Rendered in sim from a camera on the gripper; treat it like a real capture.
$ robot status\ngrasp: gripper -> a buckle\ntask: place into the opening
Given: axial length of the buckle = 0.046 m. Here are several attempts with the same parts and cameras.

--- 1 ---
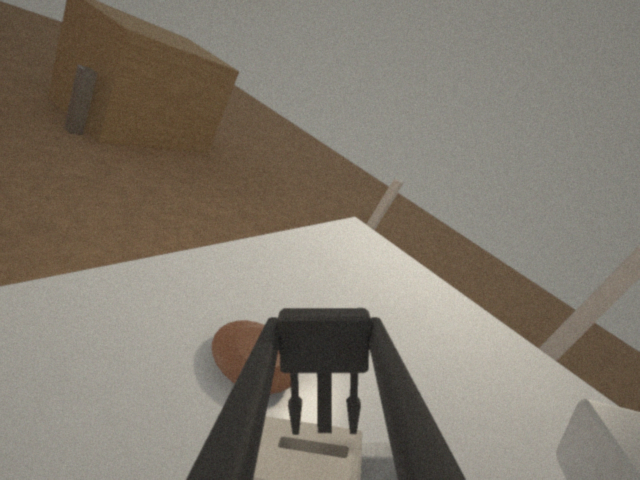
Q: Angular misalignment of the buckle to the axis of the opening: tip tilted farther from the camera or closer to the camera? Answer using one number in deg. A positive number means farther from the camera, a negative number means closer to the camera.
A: 1
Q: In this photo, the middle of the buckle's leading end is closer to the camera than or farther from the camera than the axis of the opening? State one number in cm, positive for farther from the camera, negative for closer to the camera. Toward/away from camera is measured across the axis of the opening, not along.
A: -0.13

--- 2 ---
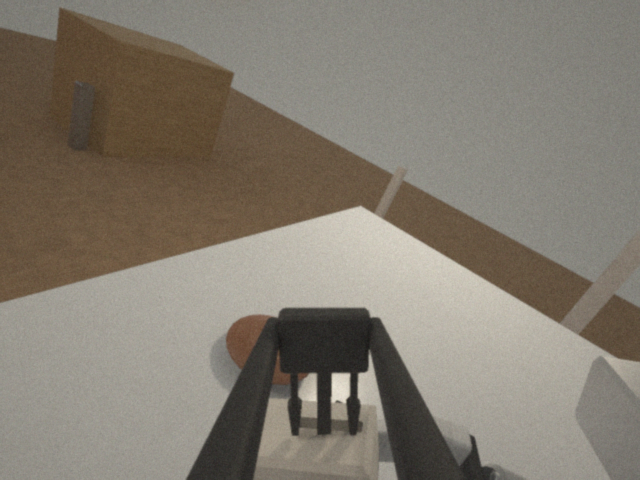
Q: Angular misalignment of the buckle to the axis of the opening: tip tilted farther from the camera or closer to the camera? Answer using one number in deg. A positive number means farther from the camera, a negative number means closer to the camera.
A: 0
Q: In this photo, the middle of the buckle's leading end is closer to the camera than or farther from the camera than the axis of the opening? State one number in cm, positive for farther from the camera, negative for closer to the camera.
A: -0.40

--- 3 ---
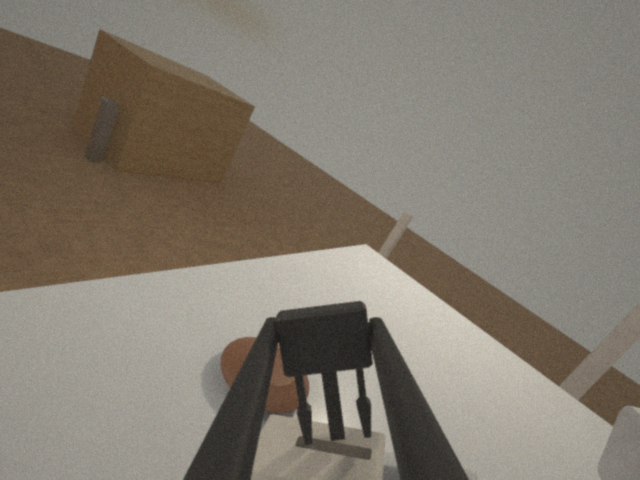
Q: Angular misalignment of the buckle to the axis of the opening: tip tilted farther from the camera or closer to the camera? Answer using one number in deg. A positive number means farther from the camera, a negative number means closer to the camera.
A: -1
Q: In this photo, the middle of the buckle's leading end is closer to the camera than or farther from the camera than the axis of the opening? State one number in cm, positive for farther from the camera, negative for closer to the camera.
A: 0.22

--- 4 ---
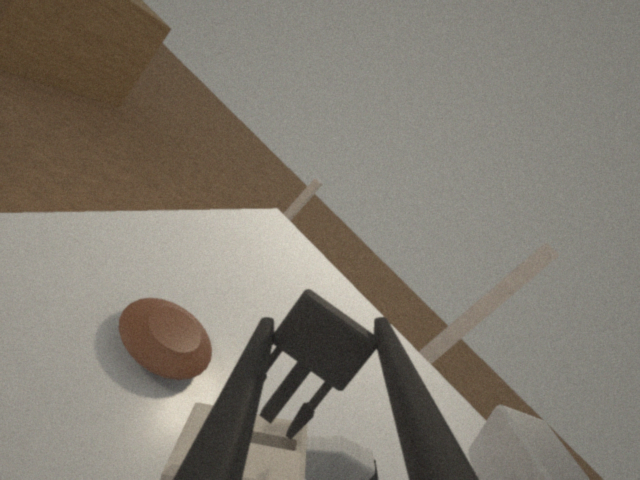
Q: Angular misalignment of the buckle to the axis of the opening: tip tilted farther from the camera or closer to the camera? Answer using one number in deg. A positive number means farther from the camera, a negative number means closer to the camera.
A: -1
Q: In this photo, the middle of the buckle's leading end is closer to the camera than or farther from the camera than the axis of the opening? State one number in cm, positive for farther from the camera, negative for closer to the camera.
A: 0.01

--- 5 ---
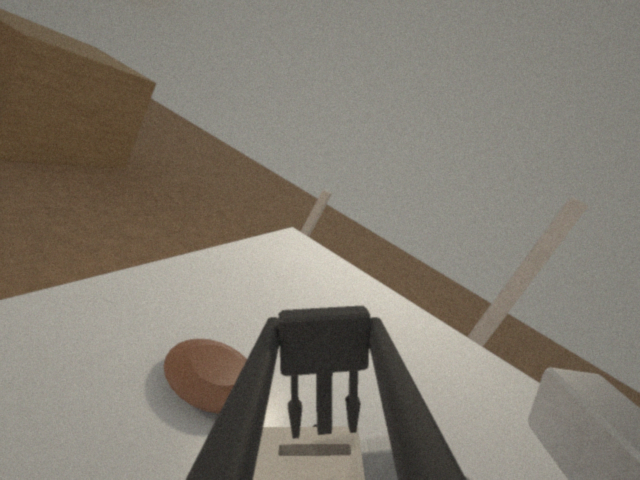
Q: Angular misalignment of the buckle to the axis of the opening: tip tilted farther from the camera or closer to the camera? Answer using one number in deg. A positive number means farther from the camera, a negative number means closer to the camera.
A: 2
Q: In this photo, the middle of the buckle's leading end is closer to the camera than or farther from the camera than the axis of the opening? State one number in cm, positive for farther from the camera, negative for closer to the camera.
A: 0.03

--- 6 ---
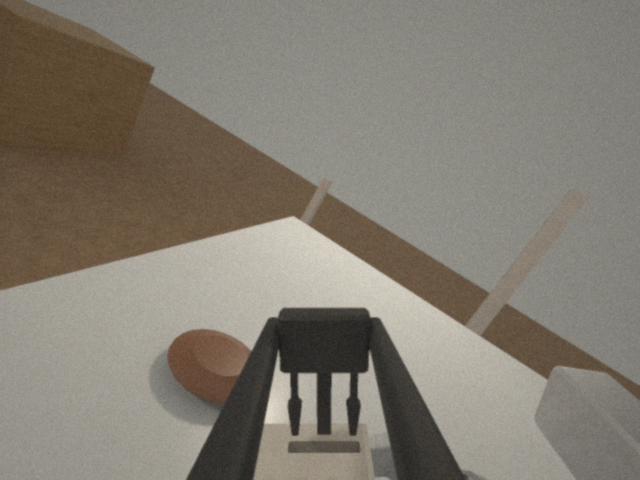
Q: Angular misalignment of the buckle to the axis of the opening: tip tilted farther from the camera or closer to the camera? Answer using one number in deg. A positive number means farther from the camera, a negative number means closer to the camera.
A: 0
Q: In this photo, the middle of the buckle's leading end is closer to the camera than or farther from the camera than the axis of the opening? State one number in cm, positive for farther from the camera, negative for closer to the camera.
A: 0.00

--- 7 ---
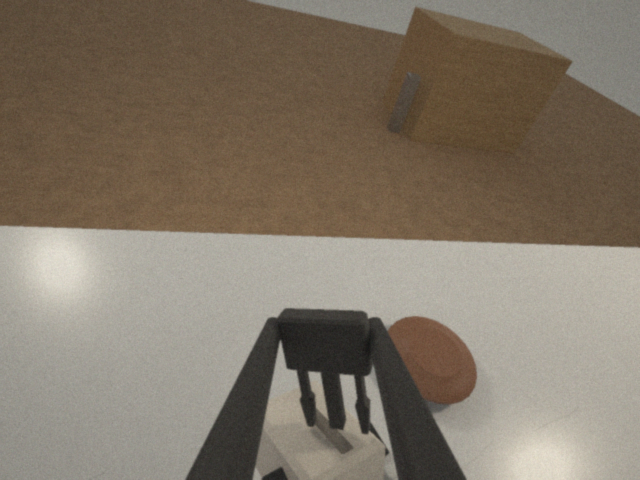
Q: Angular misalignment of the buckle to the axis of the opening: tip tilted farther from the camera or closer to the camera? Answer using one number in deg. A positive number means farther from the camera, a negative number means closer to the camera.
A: 4
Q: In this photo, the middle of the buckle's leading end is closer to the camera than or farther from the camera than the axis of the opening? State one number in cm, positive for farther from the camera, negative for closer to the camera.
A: -0.19

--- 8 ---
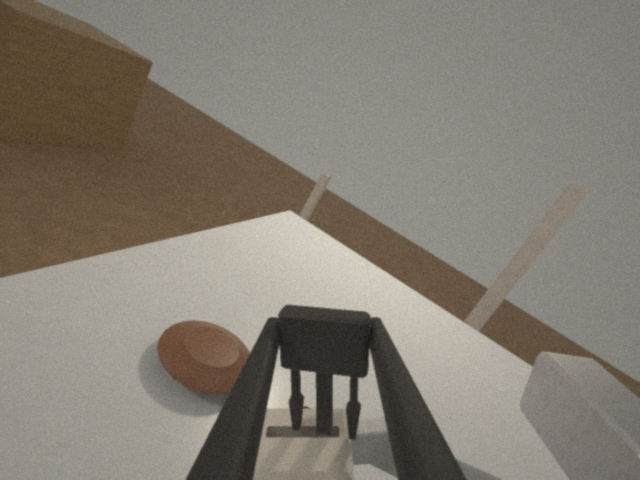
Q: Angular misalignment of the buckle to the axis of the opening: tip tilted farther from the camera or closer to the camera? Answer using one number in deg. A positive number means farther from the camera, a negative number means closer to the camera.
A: 0
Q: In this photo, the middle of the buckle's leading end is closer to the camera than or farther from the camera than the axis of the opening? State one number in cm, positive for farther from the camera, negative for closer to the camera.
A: 0.03
